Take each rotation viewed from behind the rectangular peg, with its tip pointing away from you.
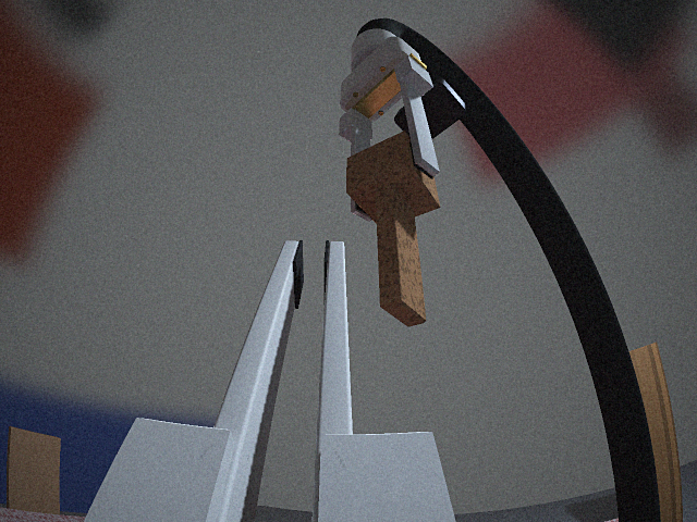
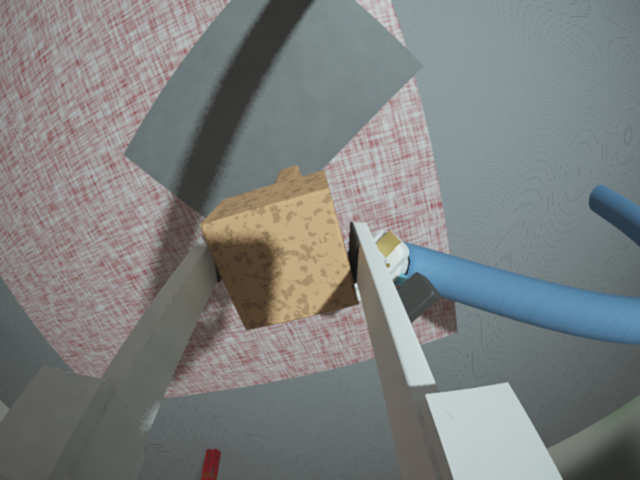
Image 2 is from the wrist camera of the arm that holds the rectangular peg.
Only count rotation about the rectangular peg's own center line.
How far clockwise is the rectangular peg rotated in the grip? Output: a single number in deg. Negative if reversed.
-16

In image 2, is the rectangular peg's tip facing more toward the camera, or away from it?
away
